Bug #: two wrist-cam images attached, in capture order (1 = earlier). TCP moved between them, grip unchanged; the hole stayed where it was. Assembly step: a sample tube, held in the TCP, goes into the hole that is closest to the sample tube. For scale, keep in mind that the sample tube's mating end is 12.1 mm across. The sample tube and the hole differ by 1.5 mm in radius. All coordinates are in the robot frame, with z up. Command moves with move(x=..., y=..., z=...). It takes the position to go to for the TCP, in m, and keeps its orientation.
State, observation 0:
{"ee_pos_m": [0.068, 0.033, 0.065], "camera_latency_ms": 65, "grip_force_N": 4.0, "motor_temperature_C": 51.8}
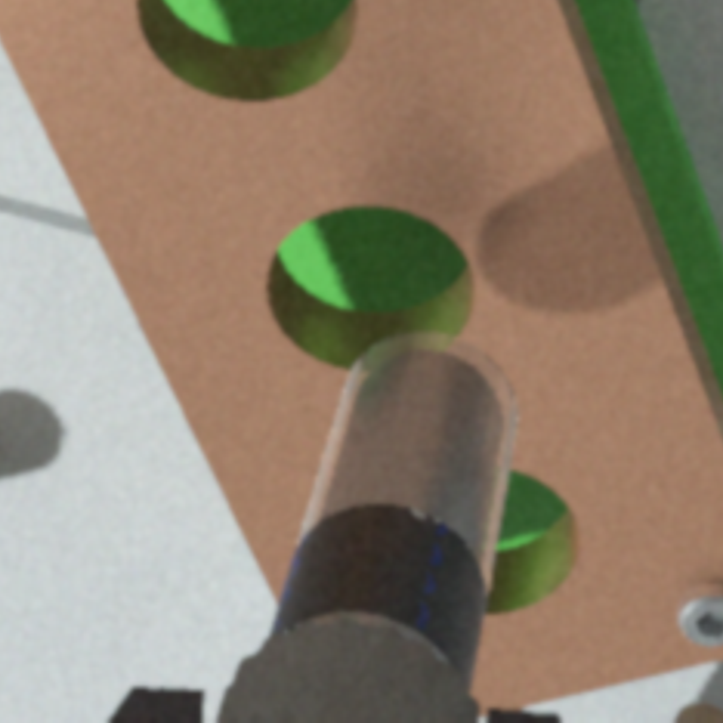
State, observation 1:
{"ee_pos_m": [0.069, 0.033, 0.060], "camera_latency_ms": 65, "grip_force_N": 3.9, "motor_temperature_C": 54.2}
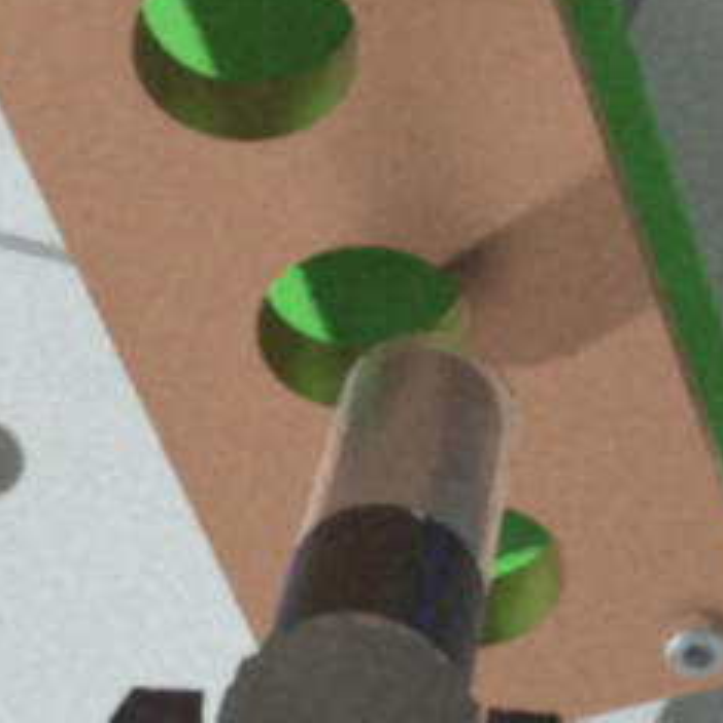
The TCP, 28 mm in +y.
move(x=0.069, y=0.061, z=0.060)
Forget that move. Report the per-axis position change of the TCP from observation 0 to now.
[0.001, 0.000, -0.005]
